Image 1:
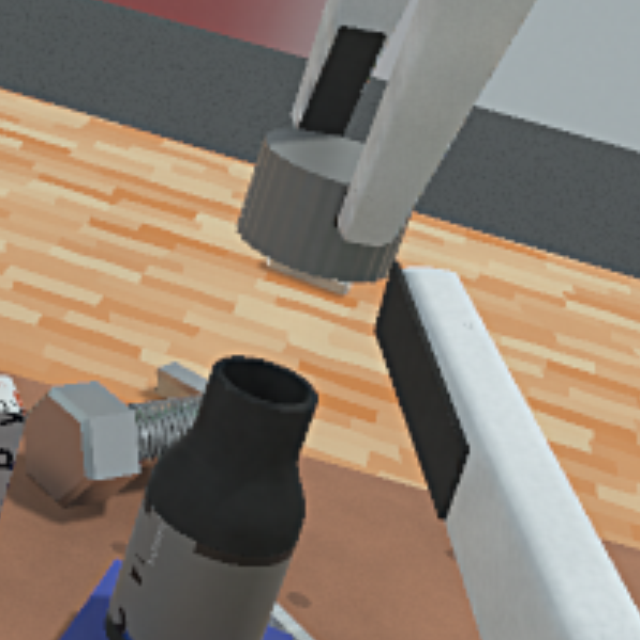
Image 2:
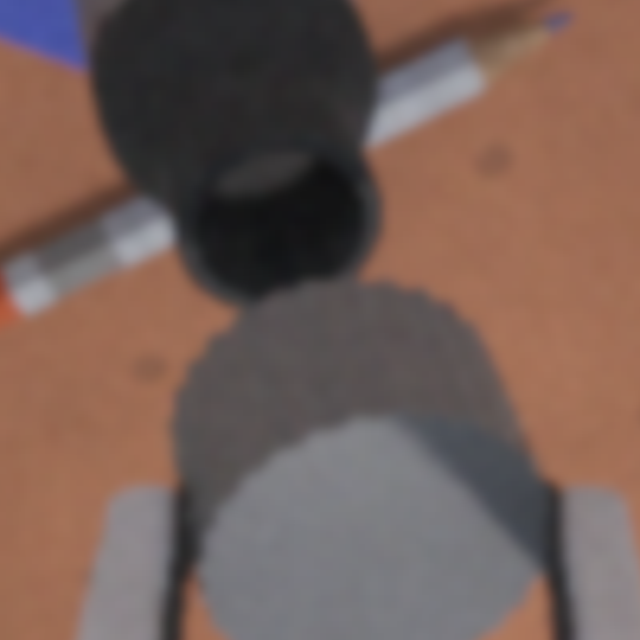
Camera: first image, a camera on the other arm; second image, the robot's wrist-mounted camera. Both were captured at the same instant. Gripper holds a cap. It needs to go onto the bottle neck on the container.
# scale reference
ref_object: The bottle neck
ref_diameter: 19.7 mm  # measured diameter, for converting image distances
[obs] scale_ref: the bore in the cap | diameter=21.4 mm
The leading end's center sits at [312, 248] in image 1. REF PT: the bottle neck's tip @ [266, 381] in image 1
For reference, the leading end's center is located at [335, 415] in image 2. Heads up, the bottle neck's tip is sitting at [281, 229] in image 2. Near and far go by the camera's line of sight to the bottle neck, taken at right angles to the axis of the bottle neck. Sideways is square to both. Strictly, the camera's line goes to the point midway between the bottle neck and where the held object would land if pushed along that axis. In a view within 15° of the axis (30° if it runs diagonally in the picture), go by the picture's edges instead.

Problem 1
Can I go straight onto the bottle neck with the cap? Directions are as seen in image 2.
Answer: Yes. It's lined up and straight, so slide it straight on.
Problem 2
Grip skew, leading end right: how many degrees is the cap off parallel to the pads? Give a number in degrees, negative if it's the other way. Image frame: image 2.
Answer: -12.0
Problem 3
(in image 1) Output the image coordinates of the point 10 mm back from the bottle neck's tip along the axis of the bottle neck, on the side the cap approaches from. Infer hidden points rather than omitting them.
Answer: [282, 333]
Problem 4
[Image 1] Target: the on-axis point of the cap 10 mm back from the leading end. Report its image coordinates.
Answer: [330, 196]
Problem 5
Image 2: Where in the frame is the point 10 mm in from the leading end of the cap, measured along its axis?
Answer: [360, 495]
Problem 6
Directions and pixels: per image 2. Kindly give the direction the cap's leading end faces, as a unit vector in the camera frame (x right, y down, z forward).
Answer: [-0.21, -0.63, 0.75]
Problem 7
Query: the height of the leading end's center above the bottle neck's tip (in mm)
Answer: 27
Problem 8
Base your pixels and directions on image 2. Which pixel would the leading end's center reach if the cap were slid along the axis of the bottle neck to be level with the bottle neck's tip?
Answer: [277, 230]
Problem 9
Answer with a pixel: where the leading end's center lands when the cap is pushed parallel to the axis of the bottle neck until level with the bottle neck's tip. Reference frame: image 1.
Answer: [267, 382]
